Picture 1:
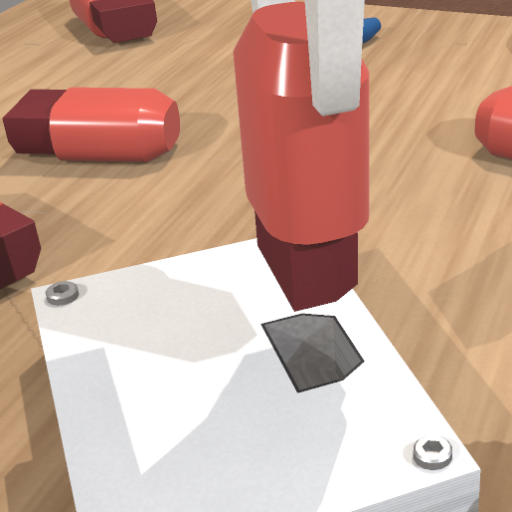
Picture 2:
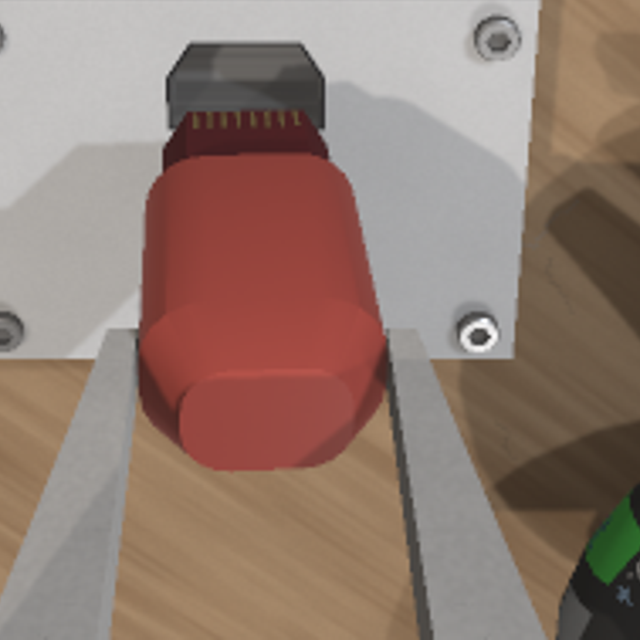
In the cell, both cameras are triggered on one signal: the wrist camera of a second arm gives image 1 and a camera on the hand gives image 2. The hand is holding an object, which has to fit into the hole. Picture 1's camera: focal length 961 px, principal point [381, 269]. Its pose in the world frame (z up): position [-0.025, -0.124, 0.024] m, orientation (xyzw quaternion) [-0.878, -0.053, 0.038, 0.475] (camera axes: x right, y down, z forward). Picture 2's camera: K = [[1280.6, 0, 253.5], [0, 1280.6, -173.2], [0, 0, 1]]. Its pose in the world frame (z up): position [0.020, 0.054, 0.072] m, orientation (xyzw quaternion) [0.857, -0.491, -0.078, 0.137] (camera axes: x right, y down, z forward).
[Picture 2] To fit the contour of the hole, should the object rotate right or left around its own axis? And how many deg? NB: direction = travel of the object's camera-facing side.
0 degrees
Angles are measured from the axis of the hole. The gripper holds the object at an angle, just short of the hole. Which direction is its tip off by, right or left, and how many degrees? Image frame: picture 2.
Left, 3 degrees
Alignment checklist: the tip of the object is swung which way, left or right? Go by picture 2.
left
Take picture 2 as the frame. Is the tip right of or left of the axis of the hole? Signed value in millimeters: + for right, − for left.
0.0
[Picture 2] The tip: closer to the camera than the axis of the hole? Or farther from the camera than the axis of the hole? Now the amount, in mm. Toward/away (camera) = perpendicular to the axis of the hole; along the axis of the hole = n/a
Closer, 0.1 mm
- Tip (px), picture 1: [309, 270]
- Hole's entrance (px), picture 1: [314, 347]
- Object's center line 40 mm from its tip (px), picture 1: [299, 48]
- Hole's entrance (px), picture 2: [245, 86]
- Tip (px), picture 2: [244, 153]
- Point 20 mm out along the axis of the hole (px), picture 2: [244, 170]
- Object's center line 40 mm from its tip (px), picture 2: [264, 388]
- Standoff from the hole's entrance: 16.5 mm
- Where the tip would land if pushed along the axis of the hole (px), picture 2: [245, 86]
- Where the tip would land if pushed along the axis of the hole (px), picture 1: [314, 347]
